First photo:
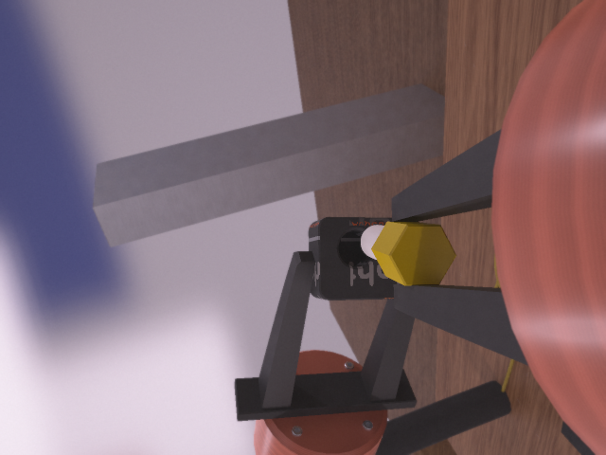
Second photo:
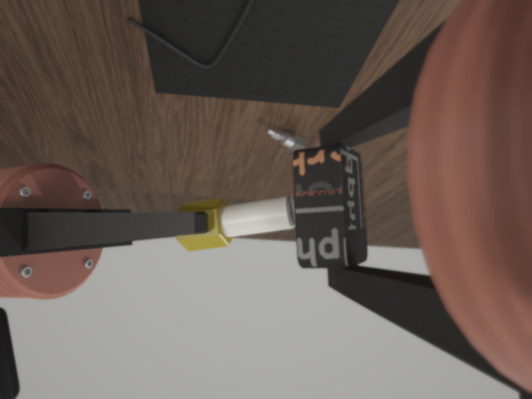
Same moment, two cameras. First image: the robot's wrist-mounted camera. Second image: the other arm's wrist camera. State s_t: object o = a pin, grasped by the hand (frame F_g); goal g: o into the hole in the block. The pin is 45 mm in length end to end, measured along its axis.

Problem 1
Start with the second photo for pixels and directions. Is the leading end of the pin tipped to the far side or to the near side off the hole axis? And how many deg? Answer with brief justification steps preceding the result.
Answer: Leading end at (293, 211)
30 mm back along its center line: (218, 222)
If it were straight, that would be at (222, 216)
The difference has a component of 5.6 px to the near side
At about 1.31 px/mm, that's 5.6 / 1.31 = 4.3 mm
Its back end leans asin(4.3 / 30) = 8° that way, so its leading end points to the far side
So: 8 degrees to the far side

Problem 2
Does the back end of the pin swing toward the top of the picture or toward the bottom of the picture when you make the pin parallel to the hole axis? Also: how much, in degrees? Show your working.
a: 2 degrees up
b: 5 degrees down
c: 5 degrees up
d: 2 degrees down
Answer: Leading end at (293, 211)
30 mm back along its center line: (218, 222)
If it were straight, that would be at (222, 216)
The difference has a component of 6.5 px toward the bottom of the picture
At about 2.55 px/mm, that's 6.5 / 2.55 = 2.5 mm
Its back end leans asin(2.5 / 30) = 5° that way, so its leading end points toward the top of the picture
So: c

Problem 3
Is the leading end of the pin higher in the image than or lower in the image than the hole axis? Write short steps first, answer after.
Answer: Leading end at (293, 211), hole at (313, 222)
Gap along the axis ≈ 8.5 mm
Pushed straight in, it lands at (315, 210)
Its miss has a component of 11.9 px toward the top of the picture
Scale that way ≈ 2.79 px/mm
Offset = 11.9 / 2.79 = 4.3 mm
So: higher

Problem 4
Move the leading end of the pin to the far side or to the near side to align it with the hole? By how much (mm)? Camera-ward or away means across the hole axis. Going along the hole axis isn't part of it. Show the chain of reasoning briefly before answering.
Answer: The second photo: leading end at (293, 211), hole at (313, 222)
The first photo: leading end at (376, 241), hole at (357, 248)
Let g be the gap along the axis, d the offset away from the second photo's camera, and s the offset downward in the second photo
s ≈ -4.3 mm
In the second photo it looks 7.4 mm out along the axis: 0.95 g - 0.32 d = 7.4
In the first photo it looks -1.5 mm across the axis (down is positive): -0.99 d - 0.14 s = -1.5
Solving: g = 8.5 mm, d = 2.1 mm
So: 2.1 mm to the near side
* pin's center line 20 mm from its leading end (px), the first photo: (394, 246)
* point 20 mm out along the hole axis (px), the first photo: (376, 245)
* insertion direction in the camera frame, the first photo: [-0.22, 0.08, 0.97]
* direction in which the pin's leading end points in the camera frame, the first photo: [-0.14, -0.06, 0.99]
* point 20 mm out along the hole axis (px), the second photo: (263, 225)
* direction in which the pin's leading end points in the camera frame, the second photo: [0.95, -0.15, -0.28]
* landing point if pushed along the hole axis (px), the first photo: (367, 242)

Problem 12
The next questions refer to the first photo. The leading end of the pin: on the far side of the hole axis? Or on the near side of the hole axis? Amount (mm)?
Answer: 4.5 mm to the far side

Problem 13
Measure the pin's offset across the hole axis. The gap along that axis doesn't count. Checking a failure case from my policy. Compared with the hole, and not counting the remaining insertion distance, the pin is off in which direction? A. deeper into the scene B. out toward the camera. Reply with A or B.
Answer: A

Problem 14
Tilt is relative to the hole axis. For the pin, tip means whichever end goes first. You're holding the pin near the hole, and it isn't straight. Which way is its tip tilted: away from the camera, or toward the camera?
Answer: away

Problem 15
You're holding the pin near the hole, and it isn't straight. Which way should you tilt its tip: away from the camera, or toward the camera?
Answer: toward
